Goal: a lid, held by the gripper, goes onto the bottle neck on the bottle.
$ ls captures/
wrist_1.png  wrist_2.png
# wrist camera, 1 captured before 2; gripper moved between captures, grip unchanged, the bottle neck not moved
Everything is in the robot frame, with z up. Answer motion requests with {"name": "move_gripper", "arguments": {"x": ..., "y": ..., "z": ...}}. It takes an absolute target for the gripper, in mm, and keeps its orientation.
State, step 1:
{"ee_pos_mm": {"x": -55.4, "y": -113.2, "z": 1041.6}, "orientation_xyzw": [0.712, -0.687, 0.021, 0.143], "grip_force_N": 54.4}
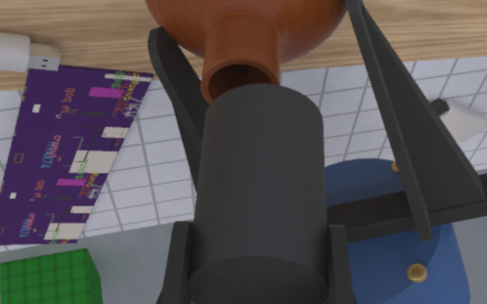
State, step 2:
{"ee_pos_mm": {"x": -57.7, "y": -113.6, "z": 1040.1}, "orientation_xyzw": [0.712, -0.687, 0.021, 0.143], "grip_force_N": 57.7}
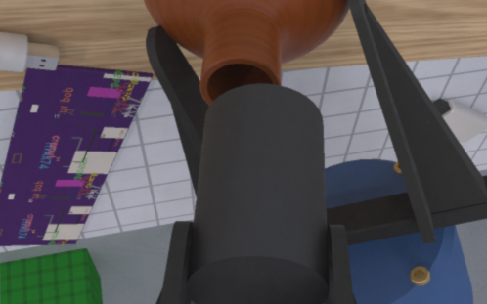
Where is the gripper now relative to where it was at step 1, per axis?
{"x": -2.3, "y": -0.4, "z": -1.5}
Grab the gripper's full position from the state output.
{"x": -57.7, "y": -113.6, "z": 1040.1}
